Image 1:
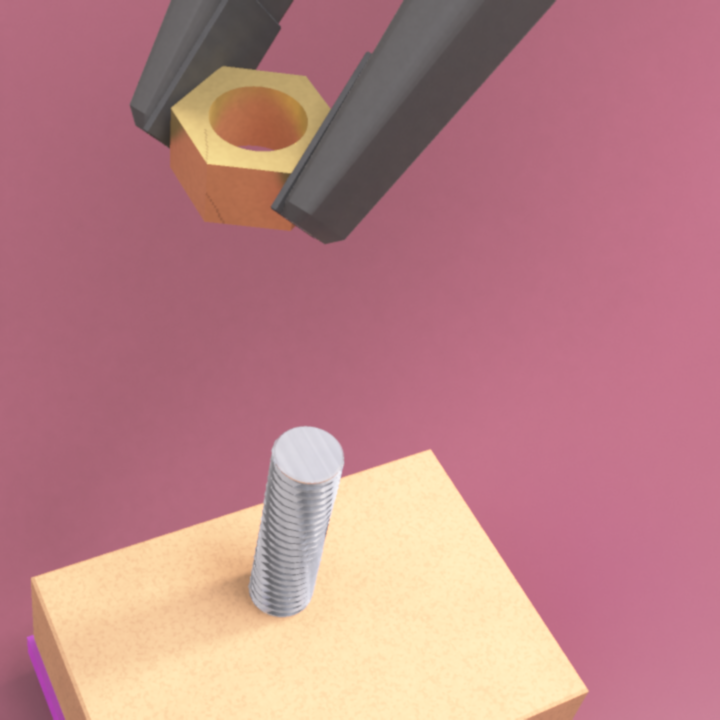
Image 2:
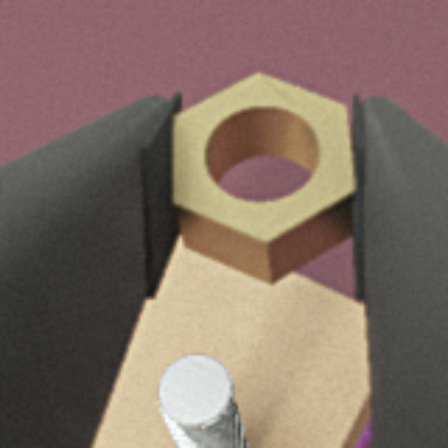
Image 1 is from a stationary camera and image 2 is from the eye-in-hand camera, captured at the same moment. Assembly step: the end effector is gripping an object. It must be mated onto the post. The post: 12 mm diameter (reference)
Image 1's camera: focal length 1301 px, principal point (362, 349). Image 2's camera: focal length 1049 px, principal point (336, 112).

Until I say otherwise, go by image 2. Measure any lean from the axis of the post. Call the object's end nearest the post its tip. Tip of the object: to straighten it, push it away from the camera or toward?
Away
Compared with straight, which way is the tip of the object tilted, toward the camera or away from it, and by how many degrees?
Toward the camera, 3°
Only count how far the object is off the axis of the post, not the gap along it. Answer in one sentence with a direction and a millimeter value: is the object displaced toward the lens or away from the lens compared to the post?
It is displaced 1.4 mm away from the lens.
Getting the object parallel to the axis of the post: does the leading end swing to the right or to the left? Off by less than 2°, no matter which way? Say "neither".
neither
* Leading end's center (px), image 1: (253, 177)
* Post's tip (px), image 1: (308, 452)
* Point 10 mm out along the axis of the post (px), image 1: (316, 413)
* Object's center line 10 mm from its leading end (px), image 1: (258, 119)
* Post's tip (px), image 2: (194, 388)
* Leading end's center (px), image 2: (267, 201)
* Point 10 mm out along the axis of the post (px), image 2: (187, 366)
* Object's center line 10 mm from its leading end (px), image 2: (262, 153)
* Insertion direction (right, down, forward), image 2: [0.00, 0.54, 0.84]
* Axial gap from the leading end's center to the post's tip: 52.3 mm
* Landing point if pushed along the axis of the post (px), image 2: (284, 357)
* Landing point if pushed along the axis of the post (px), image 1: (222, 425)
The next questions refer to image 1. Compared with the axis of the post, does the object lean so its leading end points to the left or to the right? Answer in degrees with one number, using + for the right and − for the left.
1
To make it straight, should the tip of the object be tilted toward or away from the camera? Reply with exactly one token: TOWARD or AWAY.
TOWARD
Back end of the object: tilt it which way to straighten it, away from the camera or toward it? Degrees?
Away from the camera, 3°
